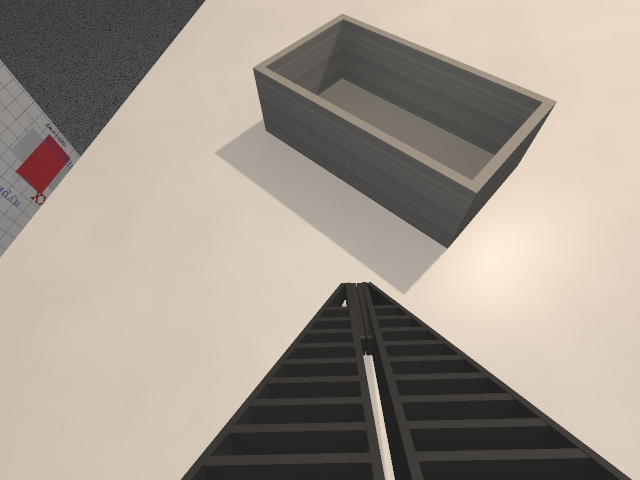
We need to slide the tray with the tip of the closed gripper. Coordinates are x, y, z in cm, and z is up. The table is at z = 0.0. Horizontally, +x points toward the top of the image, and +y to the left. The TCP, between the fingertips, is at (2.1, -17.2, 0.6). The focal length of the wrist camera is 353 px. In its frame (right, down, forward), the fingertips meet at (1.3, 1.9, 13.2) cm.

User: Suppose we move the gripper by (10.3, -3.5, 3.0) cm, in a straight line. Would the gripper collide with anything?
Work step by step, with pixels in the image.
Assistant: Path of the gripper's tip: (355, 290) to (423, 54)
Height above the table: 0.6 cm to 3.6 cm
After 4.3 cm, a finger hits the tray at (398, 181).
Answer: Yes
